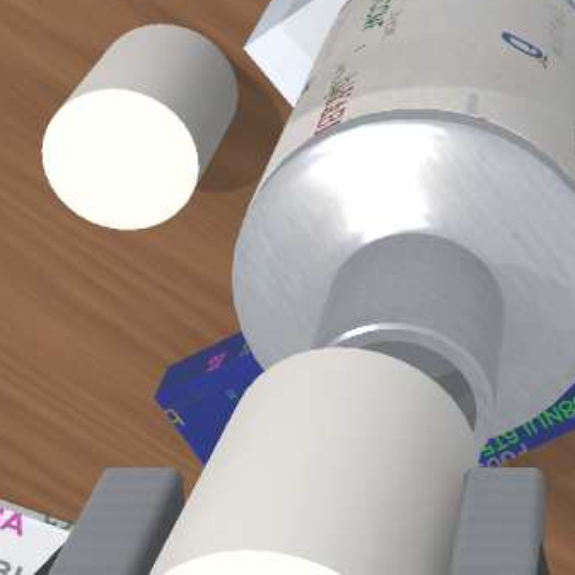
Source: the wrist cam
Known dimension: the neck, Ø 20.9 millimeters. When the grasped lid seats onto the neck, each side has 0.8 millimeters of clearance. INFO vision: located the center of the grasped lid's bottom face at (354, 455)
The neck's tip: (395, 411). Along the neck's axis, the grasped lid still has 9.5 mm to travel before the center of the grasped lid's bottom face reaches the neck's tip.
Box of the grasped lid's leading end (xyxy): [230, 346, 479, 558]
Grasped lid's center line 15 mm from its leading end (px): (314, 560)
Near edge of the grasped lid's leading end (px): (376, 350)
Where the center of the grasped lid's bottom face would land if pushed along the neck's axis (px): (367, 398)
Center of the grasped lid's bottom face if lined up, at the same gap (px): (383, 469)
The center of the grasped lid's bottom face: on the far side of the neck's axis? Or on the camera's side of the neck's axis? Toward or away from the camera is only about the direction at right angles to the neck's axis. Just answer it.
Camera's side
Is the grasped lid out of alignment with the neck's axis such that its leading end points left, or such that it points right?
Right
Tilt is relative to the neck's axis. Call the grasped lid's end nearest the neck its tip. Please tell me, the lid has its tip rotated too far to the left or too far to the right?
Too far to the right.
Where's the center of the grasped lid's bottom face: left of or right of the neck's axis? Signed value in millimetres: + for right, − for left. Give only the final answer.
-3.1
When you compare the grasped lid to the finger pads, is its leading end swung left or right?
Right
